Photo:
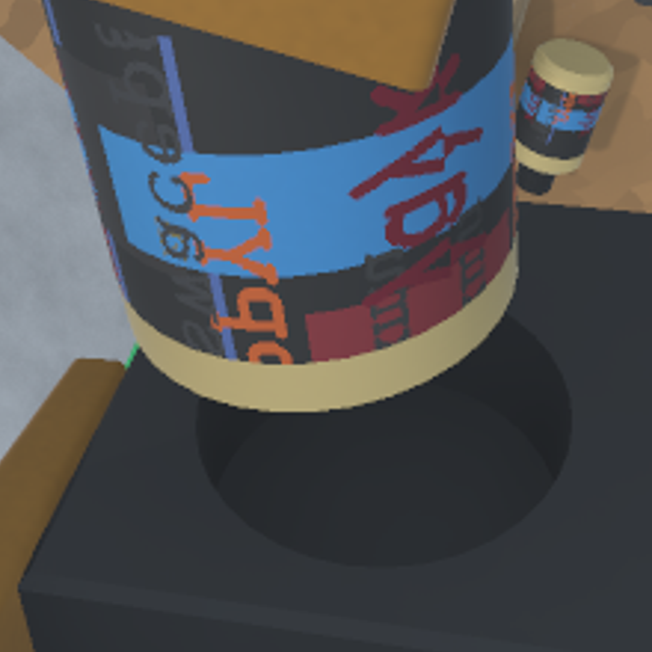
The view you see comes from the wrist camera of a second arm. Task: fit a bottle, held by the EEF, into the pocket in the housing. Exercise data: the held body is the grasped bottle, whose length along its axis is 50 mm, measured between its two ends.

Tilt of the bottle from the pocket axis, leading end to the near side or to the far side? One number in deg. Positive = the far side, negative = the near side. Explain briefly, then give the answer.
Leading end at (326, 286)
10 mm back along its center line: (308, 160)
If it were straight, that would be at (320, 159)
The difference has a component of 0.6 px to the near side
At about 9.22 px/mm, that's 0.6 / 9.22 = 0.1 mm
Its rear end leans asin(0.1 / 10) = 1° that way, so its leading end points to the far side
Answer: +1
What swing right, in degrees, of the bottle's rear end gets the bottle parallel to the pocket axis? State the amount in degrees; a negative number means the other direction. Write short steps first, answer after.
Leading end at (326, 286)
10 mm back along its center line: (308, 160)
If it were straight, that would be at (320, 159)
The difference has a component of 11.7 px left
At about 16.48 px/mm, that's 11.7 / 16.48 = 0.7 mm
Its rear end leans asin(0.7 / 10) = 4° that way, so its leading end points right
Answer: +4
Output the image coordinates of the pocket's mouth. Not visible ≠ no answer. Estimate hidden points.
(384, 402)
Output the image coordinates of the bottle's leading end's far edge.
(326, 191)
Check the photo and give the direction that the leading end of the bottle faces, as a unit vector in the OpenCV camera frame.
[0.07, 0.86, 0.51]
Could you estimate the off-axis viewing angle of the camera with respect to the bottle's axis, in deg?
49
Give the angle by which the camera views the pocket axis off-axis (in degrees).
44
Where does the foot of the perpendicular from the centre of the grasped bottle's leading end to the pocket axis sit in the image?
(382, 288)
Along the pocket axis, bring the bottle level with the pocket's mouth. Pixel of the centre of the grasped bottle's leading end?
(331, 400)
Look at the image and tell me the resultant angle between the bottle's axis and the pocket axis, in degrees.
4
